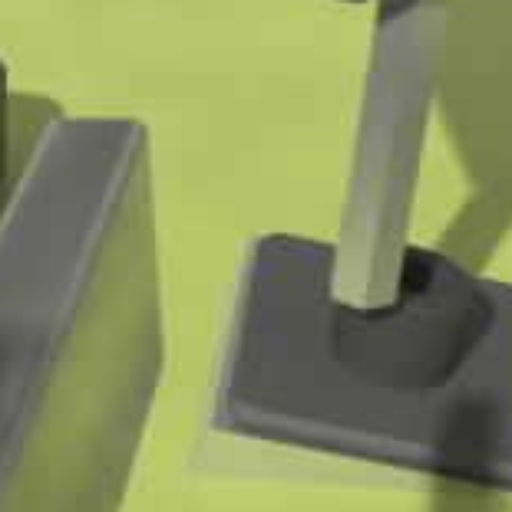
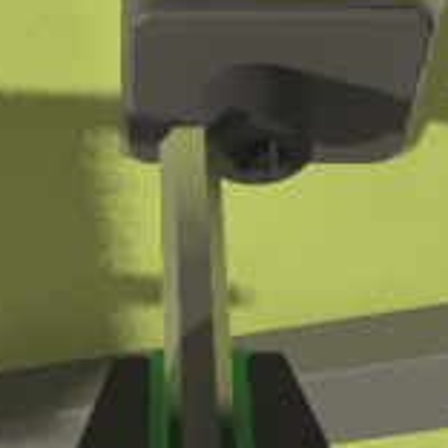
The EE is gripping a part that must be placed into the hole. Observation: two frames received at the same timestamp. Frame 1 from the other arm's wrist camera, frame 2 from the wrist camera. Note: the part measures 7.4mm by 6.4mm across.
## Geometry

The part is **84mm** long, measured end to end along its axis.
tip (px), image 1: (361, 294)
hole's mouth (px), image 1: (413, 275)
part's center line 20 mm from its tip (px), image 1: (392, 118)
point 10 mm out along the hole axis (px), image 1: (436, 194)
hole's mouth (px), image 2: (258, 157)
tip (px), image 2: (189, 141)
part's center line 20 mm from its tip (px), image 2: (194, 276)
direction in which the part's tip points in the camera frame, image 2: [-0.03, -0.73, 0.68]
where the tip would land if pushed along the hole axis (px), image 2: (188, 131)
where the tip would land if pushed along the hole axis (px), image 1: (358, 307)

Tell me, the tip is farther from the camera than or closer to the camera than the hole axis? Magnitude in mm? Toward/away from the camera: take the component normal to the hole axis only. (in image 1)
9.7 mm closer

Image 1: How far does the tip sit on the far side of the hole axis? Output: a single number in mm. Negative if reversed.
-9.7

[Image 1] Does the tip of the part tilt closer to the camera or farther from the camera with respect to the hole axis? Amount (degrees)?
1° farther

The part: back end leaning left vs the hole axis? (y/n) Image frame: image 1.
yes

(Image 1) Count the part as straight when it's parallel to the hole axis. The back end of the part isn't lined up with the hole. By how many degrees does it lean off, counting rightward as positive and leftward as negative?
-5°
